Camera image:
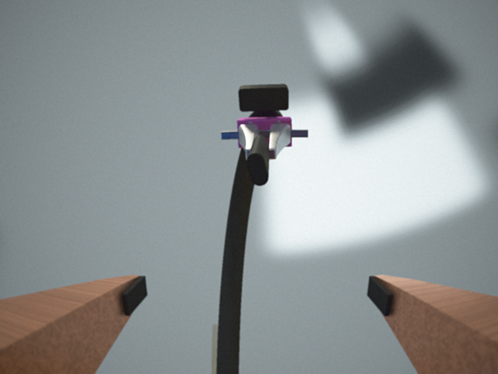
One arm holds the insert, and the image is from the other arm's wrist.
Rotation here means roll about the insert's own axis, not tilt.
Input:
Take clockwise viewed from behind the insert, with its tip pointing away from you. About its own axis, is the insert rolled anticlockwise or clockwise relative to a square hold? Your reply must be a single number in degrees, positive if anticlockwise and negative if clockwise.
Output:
-13
